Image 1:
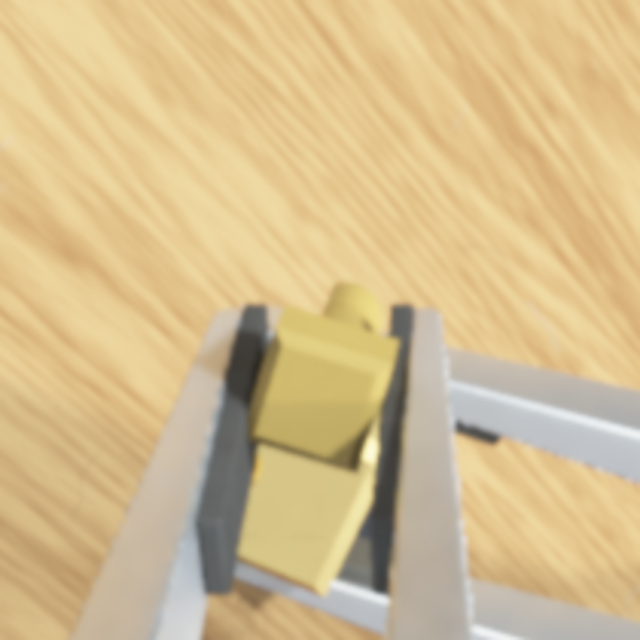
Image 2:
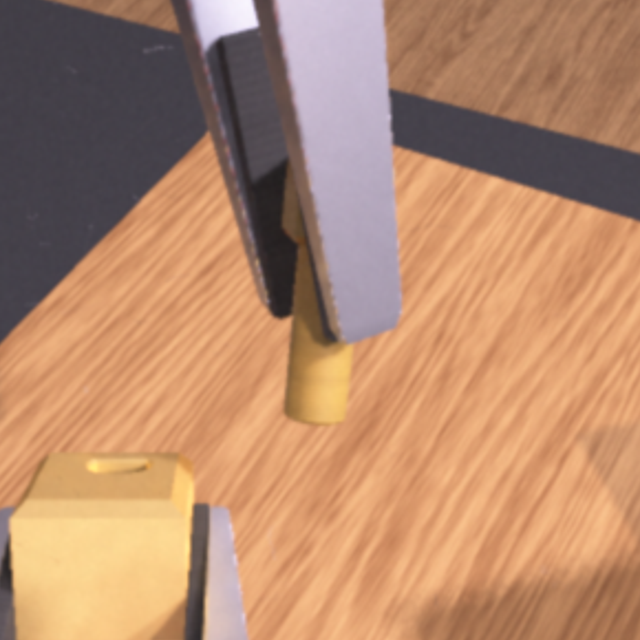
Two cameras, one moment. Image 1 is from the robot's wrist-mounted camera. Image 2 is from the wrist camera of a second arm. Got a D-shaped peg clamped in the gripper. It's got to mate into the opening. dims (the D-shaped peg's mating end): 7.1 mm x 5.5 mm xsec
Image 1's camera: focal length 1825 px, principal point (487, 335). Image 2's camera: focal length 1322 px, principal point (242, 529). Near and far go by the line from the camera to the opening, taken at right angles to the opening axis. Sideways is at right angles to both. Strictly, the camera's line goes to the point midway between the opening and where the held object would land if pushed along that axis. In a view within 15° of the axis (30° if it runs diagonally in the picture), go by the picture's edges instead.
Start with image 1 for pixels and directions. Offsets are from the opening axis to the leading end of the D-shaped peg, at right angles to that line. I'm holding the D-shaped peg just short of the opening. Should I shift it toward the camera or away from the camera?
I should shift it away from the camera.
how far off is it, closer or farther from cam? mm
closer, 22 mm
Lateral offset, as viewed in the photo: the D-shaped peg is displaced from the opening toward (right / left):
Right
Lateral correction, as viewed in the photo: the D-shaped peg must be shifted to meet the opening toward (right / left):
Left
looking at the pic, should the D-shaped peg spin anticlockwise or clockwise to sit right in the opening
clockwise
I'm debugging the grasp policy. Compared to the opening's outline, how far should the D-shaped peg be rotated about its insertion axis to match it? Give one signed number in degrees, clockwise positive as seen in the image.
6.5°
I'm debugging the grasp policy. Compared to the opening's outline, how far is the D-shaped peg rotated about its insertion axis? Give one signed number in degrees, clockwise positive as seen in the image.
-6.5°
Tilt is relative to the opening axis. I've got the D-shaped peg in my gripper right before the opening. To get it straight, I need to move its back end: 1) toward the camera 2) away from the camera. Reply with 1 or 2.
2
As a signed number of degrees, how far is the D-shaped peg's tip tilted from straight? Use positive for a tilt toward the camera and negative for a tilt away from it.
-4.8°
